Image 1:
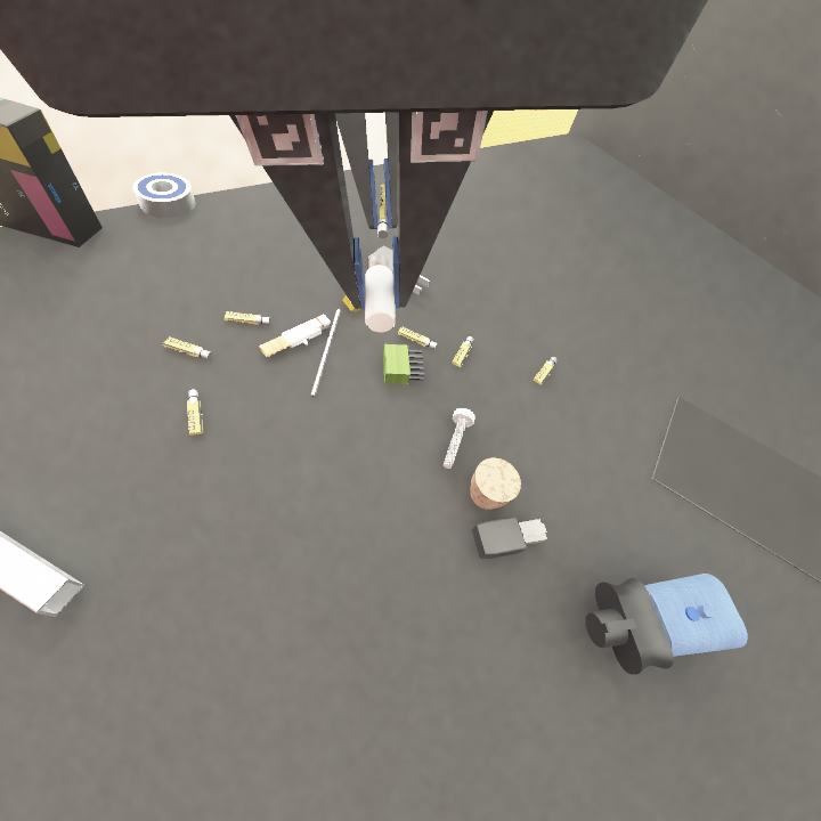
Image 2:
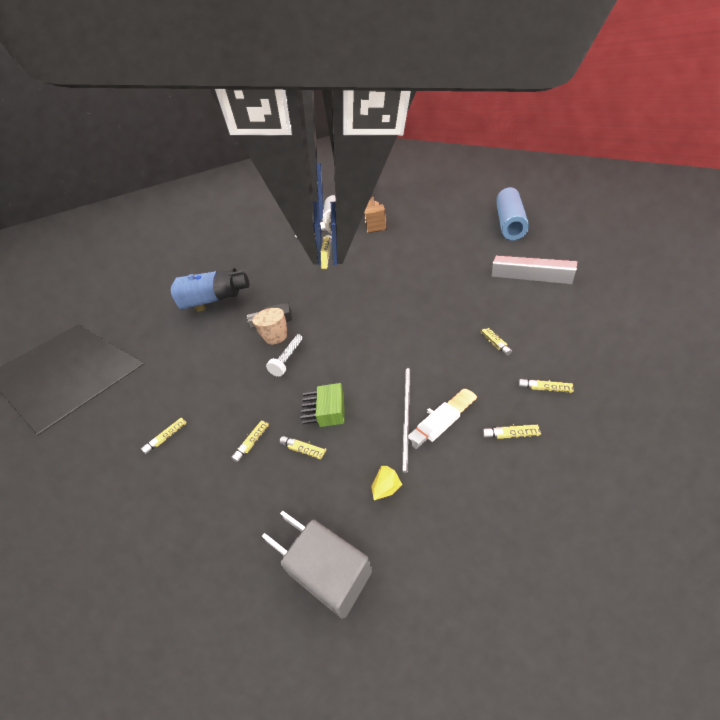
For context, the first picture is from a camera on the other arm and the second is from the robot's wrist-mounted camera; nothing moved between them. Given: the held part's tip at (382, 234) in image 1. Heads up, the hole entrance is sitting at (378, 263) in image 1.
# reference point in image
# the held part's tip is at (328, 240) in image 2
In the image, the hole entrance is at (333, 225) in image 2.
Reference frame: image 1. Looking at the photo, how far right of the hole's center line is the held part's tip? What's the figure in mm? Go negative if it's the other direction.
2.2

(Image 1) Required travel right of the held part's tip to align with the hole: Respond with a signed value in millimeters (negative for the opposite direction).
-2.2

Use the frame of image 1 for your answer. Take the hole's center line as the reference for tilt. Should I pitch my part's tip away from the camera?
No.

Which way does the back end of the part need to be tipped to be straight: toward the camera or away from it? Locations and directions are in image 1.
The back end needs to be tipped away from the camera.

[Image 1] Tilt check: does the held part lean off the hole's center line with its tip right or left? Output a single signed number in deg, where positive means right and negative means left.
-1.4

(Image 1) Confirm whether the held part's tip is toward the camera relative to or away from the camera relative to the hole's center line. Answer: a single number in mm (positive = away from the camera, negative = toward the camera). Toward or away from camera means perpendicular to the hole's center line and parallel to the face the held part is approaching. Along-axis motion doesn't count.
0.0

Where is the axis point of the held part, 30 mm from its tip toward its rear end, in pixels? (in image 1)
(382, 191)

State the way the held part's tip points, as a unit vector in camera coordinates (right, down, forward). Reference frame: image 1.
[0.03, 0.90, -0.43]

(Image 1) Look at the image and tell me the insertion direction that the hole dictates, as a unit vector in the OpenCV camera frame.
[0.06, 0.85, -0.52]

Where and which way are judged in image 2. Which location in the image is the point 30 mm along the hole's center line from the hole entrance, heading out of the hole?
(332, 247)

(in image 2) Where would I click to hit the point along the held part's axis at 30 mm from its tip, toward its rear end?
(323, 259)

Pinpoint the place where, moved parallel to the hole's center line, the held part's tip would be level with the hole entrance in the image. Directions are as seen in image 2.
(329, 225)

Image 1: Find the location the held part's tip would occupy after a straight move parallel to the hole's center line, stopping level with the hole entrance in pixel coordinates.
(383, 263)

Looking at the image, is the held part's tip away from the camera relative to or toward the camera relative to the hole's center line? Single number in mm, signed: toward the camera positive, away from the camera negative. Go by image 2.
-0.3

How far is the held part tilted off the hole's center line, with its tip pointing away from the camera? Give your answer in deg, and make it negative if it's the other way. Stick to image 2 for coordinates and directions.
6.1

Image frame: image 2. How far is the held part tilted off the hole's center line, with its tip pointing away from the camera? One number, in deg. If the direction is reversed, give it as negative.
6.1
